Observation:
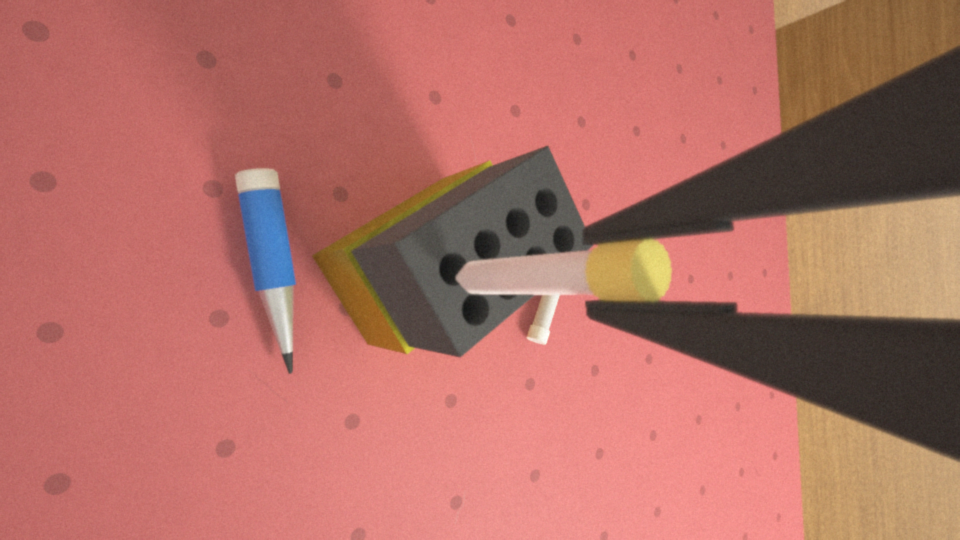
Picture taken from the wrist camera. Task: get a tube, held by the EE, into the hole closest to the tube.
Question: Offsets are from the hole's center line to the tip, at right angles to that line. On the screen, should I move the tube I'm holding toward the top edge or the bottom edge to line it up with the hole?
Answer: top
